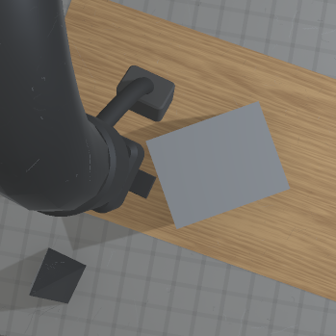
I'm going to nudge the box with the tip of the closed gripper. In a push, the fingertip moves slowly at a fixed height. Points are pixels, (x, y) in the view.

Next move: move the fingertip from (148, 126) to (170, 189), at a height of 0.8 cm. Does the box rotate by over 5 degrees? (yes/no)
yes
